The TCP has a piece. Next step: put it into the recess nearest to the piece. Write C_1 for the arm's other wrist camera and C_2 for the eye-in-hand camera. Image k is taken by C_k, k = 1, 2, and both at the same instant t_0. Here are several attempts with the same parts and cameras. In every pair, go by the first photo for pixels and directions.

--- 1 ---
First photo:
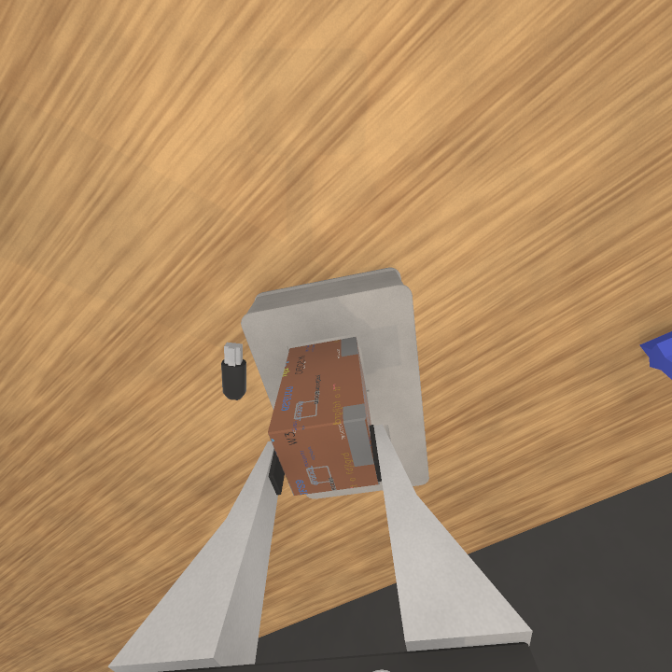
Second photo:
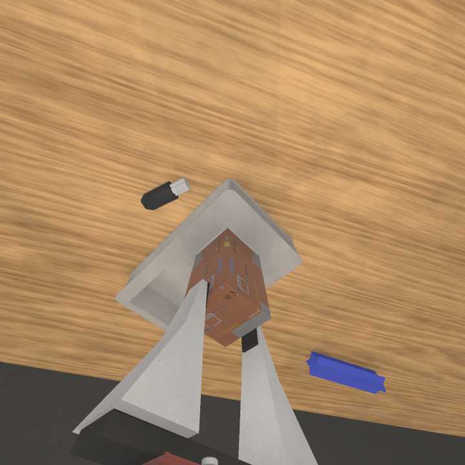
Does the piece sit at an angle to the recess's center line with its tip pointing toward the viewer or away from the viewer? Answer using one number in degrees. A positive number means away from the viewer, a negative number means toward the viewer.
0
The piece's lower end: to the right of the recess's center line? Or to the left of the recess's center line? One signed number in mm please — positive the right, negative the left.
0
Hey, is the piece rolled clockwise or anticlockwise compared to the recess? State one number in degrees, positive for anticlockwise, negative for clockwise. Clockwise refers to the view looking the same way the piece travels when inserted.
0
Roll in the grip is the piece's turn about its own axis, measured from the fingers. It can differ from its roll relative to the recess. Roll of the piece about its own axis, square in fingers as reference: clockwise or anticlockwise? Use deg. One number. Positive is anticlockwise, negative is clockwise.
0

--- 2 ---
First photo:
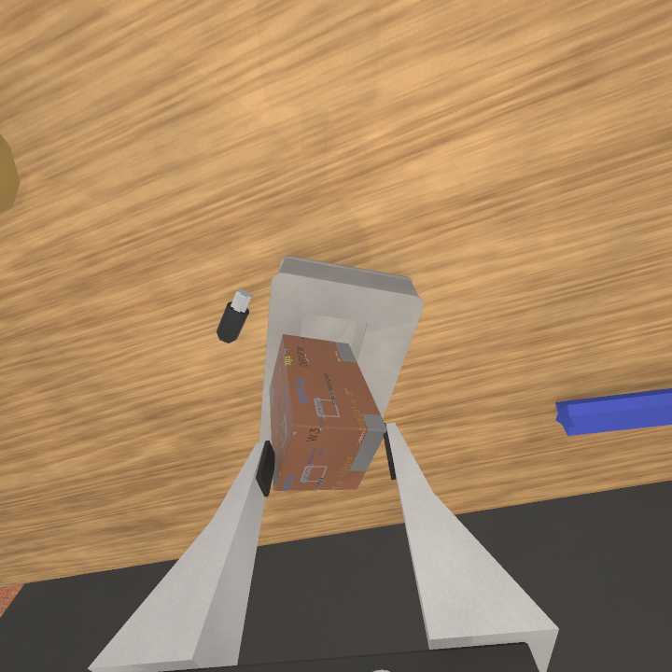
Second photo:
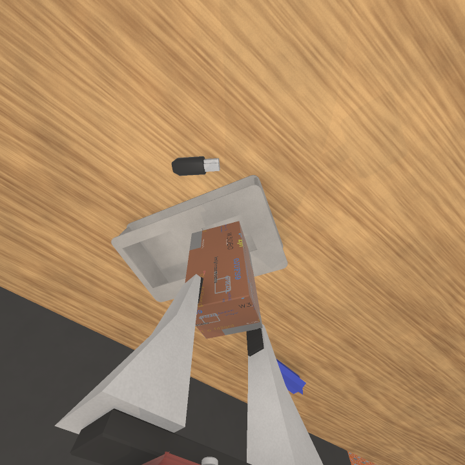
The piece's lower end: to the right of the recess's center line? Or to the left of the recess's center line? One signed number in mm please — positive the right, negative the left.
-13
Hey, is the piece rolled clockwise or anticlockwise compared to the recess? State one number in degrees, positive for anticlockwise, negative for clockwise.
-7
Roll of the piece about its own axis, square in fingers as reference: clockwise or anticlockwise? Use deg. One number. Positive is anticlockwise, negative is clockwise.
-29

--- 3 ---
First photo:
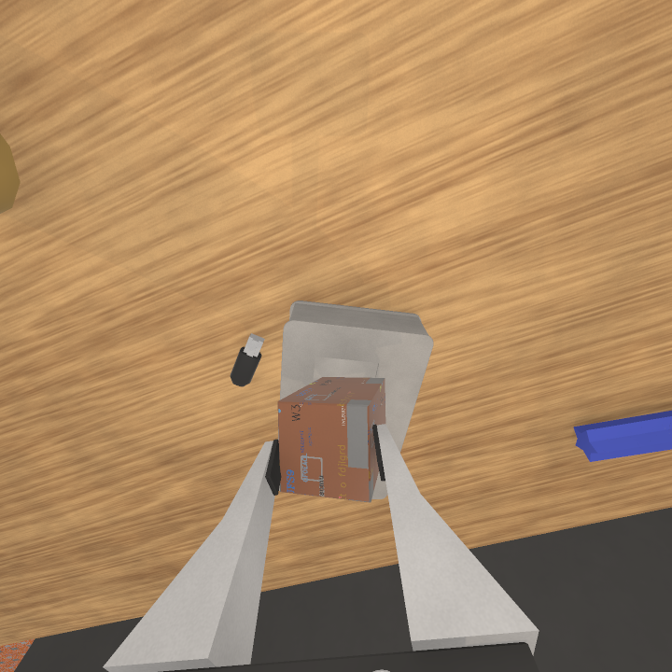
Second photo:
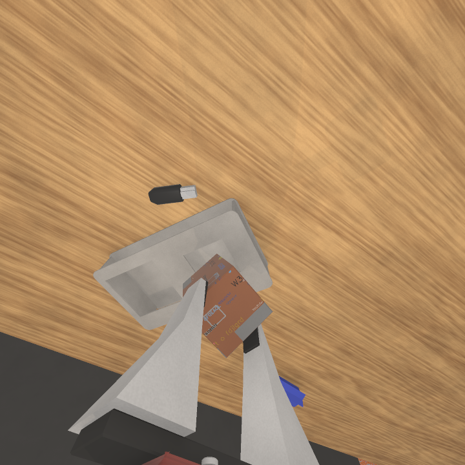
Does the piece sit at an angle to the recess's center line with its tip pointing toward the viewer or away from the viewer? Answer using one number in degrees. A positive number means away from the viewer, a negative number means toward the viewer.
+27
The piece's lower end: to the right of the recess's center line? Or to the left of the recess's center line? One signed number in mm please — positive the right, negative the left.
+7
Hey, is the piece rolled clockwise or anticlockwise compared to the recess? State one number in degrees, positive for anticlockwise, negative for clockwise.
+12
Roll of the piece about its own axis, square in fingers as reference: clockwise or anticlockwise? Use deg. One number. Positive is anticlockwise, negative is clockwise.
-9

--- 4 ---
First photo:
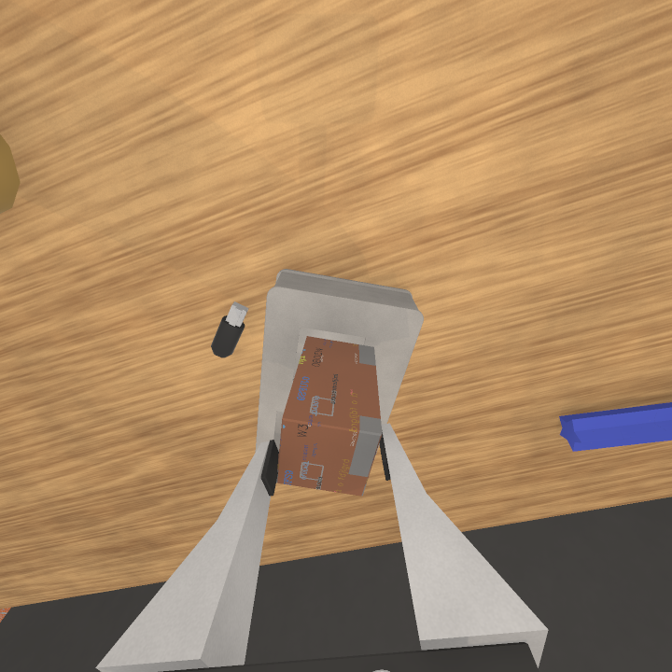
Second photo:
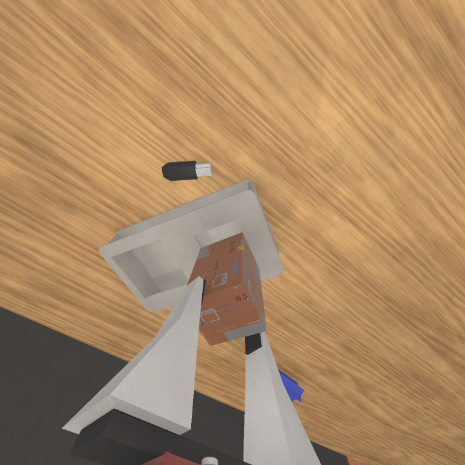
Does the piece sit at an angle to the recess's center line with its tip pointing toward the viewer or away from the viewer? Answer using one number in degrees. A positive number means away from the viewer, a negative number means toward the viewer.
+1
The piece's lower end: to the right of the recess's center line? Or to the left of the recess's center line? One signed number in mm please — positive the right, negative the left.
+5
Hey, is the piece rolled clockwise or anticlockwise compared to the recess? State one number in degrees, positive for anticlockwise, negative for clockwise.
+1
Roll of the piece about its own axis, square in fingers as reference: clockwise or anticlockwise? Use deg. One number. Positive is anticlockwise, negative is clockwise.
-20
